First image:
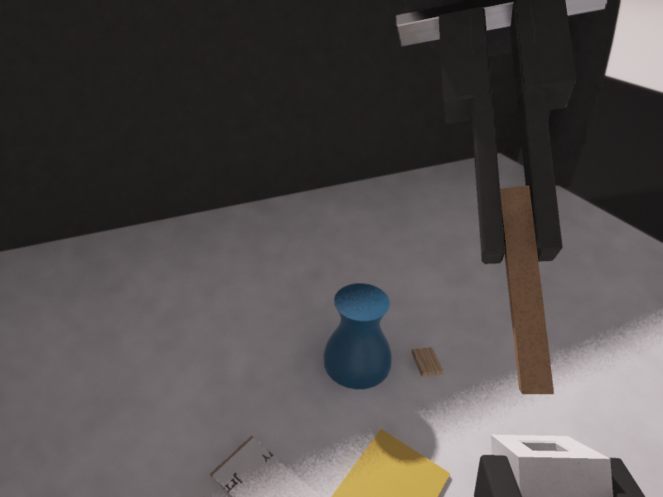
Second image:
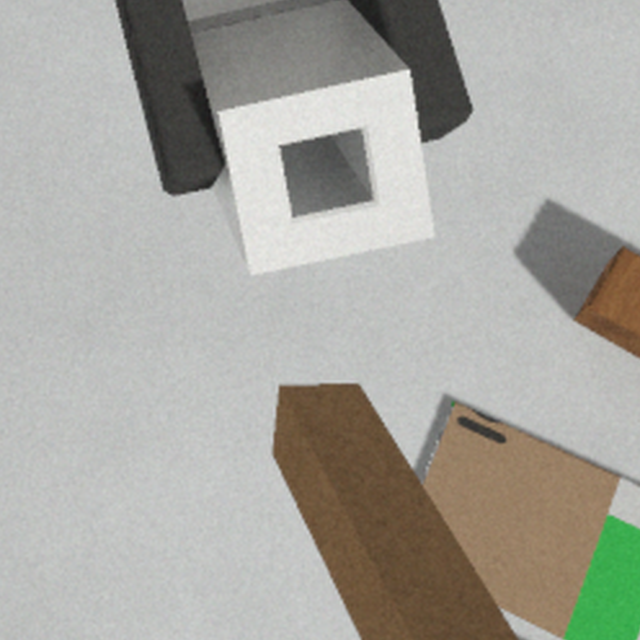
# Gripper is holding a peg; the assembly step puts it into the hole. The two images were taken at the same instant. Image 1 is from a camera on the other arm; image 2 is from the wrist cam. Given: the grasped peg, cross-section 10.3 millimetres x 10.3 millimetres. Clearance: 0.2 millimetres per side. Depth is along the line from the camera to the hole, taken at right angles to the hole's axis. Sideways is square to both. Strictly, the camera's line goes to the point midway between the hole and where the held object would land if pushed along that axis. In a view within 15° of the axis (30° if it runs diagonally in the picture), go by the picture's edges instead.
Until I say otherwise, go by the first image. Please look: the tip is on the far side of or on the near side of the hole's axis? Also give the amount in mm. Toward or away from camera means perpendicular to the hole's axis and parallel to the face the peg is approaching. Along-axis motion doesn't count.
Far side, 29 mm
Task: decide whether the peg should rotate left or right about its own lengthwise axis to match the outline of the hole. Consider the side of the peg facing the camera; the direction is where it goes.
Right
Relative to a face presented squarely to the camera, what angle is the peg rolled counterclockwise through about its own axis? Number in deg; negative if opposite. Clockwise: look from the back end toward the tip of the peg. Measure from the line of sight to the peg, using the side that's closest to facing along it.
6
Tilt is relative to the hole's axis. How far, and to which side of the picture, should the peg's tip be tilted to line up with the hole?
3° to the left
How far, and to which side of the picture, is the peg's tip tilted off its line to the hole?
3° to the right
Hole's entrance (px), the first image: (545, 445)
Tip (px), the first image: (535, 391)
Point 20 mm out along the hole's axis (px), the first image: (540, 375)
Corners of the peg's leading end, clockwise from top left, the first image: (519, 389), (549, 389), (554, 394), (522, 394)
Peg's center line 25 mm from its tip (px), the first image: (527, 320)
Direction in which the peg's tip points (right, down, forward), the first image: [0.05, 0.99, -0.16]
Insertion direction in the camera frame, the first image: [-0.01, 0.99, -0.16]
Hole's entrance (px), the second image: (327, 175)
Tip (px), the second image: (315, 419)
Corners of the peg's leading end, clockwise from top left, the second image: (278, 384), (359, 383), (351, 452), (271, 453)
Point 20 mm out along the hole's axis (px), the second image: (374, 250)
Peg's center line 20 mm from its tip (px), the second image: (371, 521)
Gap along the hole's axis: 11 mm
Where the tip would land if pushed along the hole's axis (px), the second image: (293, 369)
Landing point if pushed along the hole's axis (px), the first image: (537, 425)
